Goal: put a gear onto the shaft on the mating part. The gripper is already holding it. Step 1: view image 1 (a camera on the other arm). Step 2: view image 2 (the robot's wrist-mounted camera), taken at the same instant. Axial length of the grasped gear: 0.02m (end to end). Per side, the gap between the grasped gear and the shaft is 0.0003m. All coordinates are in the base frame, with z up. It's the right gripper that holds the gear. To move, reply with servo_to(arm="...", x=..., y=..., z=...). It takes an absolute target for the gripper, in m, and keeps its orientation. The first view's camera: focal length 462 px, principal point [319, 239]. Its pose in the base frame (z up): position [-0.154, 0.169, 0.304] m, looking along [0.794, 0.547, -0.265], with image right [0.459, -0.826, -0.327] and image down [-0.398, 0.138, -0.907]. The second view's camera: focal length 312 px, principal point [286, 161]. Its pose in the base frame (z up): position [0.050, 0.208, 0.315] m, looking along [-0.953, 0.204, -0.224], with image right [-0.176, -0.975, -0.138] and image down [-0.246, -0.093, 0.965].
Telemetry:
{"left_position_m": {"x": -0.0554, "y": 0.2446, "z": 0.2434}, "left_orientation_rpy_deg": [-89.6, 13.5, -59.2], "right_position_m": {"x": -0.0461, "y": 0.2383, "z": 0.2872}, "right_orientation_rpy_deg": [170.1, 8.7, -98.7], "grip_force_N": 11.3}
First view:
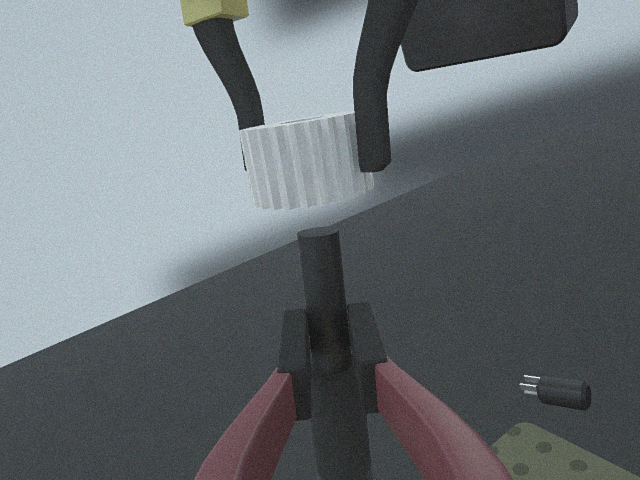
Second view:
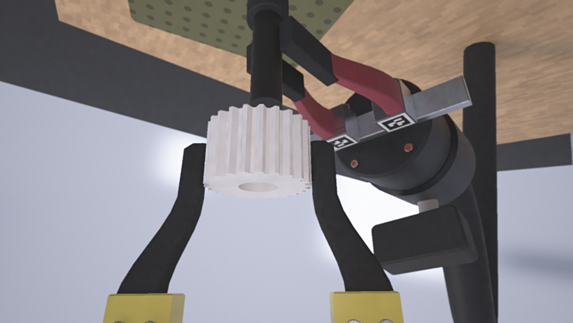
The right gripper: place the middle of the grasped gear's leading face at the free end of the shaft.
servo_to(arm="right", x=-0.0501, y=0.2386, z=0.2773)

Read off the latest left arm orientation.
[-89.6, 13.5, -59.2]

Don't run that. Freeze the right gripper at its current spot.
servo_to(arm="right", x=-0.0461, y=0.2383, z=0.2872)
